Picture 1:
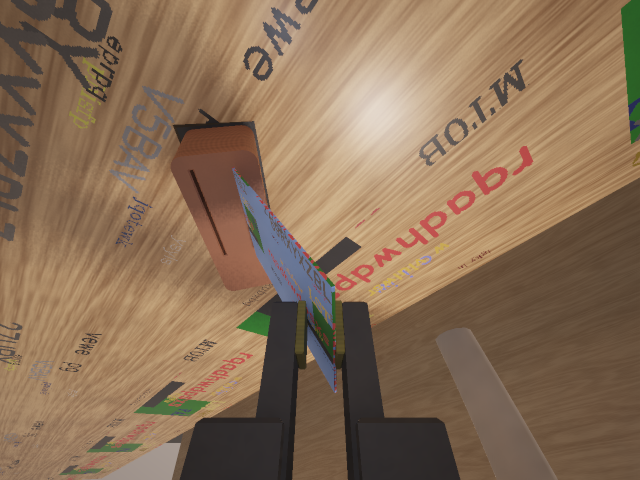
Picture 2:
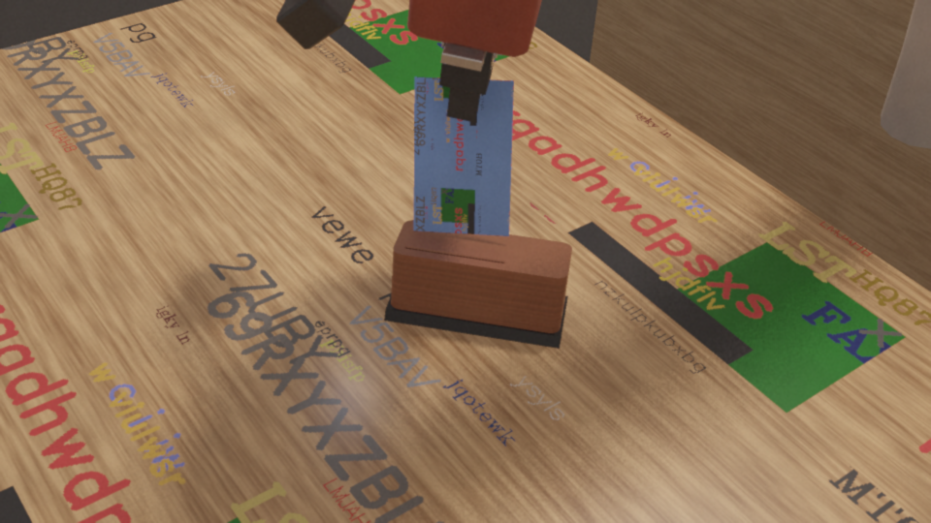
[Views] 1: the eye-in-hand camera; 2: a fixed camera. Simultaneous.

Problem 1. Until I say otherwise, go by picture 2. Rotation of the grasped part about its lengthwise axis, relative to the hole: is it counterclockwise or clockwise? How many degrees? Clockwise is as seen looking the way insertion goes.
0 deg
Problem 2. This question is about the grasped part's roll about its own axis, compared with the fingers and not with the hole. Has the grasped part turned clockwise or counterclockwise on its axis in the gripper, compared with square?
Counterclockwise
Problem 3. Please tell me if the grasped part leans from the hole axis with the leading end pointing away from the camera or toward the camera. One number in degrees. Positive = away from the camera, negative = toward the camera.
-17
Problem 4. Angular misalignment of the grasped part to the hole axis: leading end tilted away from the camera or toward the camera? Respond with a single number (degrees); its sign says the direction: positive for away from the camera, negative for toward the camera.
-17
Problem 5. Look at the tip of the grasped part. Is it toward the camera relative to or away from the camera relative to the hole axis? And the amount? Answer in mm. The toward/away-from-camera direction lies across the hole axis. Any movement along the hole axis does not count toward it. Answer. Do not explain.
18 mm away
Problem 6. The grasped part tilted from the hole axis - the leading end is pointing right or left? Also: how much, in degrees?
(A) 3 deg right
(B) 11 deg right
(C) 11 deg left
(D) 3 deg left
A
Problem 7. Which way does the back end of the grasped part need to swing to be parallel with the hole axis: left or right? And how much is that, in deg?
3 deg right
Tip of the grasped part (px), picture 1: (246, 217)
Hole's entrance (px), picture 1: (210, 219)
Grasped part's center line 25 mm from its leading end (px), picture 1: (262, 240)
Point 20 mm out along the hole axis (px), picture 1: (207, 244)
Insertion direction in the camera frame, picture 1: [-0.25, -0.65, 0.72]
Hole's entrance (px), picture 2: (454, 254)
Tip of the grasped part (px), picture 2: (461, 233)
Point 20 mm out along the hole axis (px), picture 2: (457, 223)
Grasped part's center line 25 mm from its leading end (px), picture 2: (461, 189)
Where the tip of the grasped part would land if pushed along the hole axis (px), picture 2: (460, 237)
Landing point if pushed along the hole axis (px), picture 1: (246, 214)
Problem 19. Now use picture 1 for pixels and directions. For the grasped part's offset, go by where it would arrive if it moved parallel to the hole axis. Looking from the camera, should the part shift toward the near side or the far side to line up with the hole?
Far side
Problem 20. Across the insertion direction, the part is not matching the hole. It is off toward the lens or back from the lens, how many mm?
Toward the lens, 5 mm.
